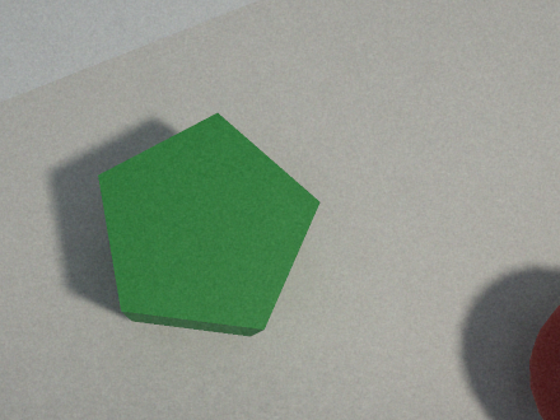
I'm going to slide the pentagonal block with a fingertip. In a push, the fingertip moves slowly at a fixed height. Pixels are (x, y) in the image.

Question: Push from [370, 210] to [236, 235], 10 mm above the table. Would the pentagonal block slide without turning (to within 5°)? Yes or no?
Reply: Yes
